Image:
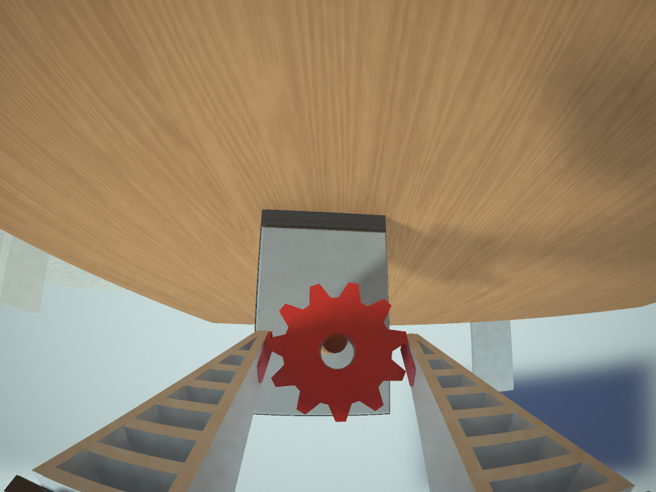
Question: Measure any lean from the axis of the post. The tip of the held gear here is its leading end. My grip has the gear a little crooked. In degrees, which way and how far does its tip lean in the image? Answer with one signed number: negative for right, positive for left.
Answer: -7°
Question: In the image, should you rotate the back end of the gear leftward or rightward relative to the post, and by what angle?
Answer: Rightward, 7°
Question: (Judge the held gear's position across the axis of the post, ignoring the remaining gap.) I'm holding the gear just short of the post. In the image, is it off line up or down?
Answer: down
